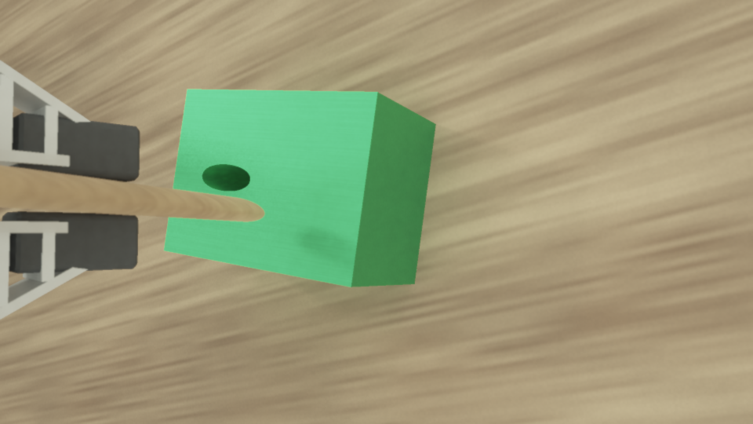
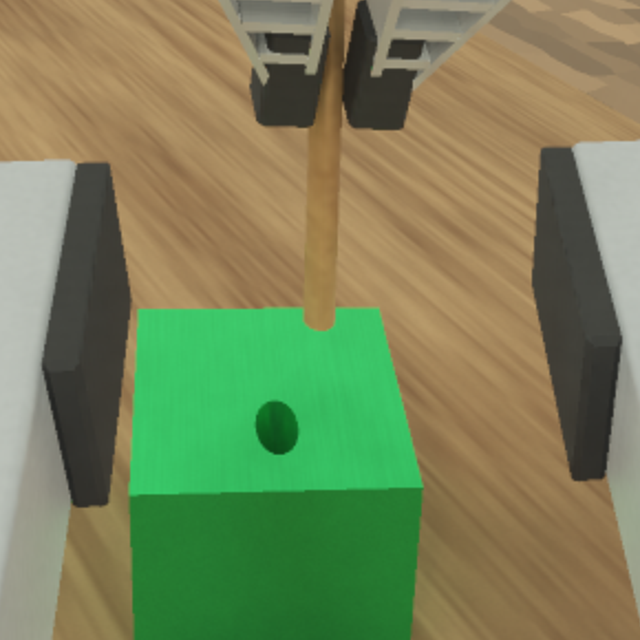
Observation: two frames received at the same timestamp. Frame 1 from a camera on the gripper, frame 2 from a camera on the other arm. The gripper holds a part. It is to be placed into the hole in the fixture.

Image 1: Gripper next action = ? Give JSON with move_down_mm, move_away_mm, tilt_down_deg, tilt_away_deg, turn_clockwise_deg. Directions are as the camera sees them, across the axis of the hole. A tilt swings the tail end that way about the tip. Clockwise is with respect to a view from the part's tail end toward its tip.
{"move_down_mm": -6.6, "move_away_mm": 14.2, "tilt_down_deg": 0, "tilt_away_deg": 13, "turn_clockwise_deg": -2}

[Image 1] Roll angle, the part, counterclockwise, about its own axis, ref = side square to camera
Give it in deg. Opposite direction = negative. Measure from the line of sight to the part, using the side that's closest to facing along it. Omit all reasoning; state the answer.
-4

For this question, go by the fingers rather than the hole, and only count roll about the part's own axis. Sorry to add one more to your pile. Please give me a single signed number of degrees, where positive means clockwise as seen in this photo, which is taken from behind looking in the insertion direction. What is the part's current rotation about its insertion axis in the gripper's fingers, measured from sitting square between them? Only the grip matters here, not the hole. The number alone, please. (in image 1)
9
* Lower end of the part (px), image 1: (235, 209)
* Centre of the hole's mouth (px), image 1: (225, 177)
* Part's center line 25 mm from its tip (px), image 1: (165, 202)
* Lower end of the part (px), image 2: (318, 319)
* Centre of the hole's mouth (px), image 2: (276, 426)
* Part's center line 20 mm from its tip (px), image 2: (322, 192)
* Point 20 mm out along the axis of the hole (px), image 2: (279, 309)
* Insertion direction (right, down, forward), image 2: [-0.08, 0.87, 0.48]
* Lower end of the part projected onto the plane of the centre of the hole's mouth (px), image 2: (316, 379)
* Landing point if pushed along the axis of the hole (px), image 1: (267, 213)

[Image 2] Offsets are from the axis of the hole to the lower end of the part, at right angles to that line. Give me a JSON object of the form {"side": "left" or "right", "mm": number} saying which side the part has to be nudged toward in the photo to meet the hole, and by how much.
{"side": "left", "mm": 5.9}

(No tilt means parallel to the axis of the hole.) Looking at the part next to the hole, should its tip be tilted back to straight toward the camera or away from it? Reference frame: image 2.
Its tip should be tilted back away from the camera.
